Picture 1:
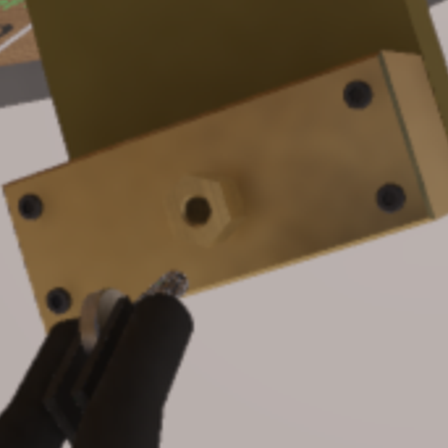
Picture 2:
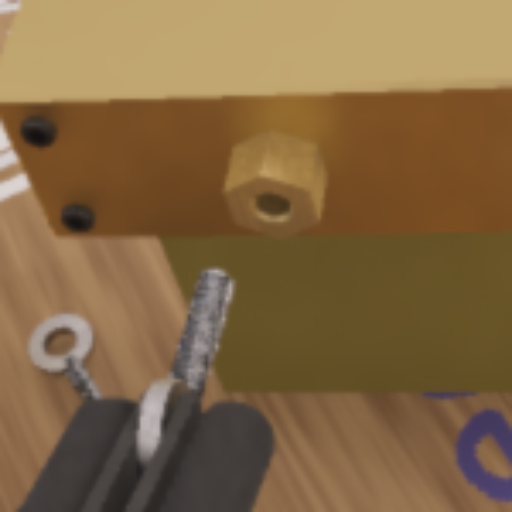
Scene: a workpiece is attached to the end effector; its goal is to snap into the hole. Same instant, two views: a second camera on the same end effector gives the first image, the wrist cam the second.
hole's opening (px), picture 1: [196, 210]
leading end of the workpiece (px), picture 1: [176, 282]
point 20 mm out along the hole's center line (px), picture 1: [141, 222]
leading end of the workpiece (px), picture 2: [216, 282]
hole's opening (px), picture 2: [271, 207]
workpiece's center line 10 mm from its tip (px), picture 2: [196, 348]
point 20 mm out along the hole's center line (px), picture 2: [247, 347]
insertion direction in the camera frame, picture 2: [0.01, -0.72, 0.69]
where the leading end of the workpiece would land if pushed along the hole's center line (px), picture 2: [241, 155]
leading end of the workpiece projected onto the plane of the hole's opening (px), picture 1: [222, 266]
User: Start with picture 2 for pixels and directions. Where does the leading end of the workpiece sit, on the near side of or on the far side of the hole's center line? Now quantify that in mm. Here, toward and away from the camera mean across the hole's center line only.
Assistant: 8.5 mm to the near side
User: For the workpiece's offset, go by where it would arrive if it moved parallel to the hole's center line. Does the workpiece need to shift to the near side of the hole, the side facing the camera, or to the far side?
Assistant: far
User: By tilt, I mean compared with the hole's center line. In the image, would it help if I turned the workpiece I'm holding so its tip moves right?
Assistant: No
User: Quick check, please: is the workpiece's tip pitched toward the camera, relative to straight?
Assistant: No
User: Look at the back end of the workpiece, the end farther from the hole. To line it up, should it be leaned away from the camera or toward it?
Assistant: Away
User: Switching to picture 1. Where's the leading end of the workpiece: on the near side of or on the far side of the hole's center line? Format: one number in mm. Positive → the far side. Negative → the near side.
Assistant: -1.8
